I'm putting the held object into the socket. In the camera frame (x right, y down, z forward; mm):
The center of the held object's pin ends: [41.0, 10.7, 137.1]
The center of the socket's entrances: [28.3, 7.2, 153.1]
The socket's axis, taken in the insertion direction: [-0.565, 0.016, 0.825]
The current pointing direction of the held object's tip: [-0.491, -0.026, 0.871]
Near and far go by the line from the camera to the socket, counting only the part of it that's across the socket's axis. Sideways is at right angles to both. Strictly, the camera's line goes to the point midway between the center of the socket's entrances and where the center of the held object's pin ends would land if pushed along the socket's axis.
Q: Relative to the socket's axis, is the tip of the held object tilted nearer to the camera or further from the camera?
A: Further
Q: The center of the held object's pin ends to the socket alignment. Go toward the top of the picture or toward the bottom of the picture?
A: Up
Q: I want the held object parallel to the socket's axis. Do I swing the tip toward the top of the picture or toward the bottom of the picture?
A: Down
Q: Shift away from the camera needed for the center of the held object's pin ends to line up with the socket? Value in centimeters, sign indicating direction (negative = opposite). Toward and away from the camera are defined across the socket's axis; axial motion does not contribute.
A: -0.17
